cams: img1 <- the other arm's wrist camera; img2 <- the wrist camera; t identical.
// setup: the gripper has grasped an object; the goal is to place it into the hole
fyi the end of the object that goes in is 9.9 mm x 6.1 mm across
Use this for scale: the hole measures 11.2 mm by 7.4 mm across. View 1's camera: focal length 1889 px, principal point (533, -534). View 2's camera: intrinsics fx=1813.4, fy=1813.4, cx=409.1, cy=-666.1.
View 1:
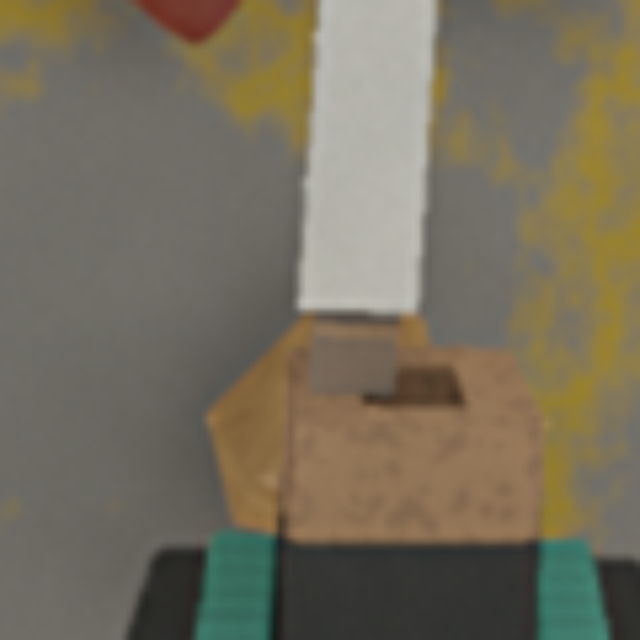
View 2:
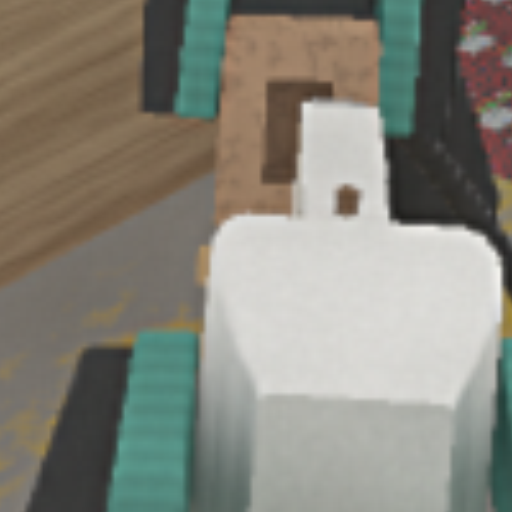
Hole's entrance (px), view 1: (409, 384)
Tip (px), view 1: (351, 377)
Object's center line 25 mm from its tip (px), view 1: (374, 26)
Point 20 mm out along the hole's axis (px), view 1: (424, 100)
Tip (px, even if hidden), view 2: (335, 144)
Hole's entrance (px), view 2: (297, 132)
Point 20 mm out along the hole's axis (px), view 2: (298, 196)
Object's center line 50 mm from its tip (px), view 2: (342, 340)
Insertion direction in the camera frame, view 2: [-0.06, 0.11, 0.99]
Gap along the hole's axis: 0.2 mm
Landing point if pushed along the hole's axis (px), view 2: (335, 143)
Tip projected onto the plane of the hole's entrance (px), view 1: (350, 380)
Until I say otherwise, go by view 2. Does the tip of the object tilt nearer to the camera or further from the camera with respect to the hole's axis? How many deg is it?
0.0°
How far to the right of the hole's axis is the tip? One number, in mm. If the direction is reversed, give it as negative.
+4.1
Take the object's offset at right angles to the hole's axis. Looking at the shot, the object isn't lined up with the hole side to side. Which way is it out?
Right
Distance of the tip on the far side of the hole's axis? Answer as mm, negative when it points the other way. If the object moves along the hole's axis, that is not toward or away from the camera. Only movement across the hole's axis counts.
+1.5
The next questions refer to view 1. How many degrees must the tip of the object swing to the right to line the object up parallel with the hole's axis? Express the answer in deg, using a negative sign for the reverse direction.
+0.6
